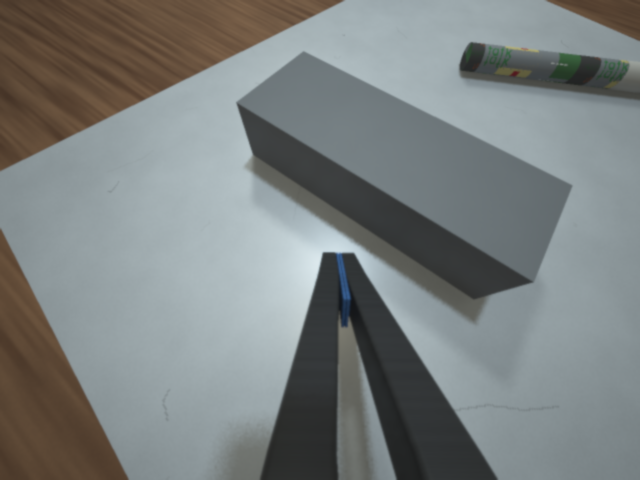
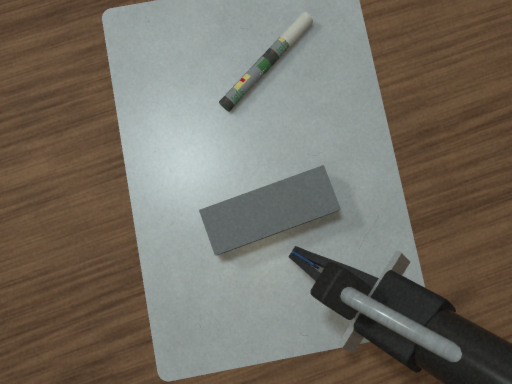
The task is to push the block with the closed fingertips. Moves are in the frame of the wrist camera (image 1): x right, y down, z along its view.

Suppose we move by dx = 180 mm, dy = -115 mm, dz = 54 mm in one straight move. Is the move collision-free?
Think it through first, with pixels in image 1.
Path of the gripper's tip: (337, 263) to (602, 83)
Height above the table: 7 mm to 7 mm
After 21 mm, a finger hits the block at (389, 229).
Answer: No.
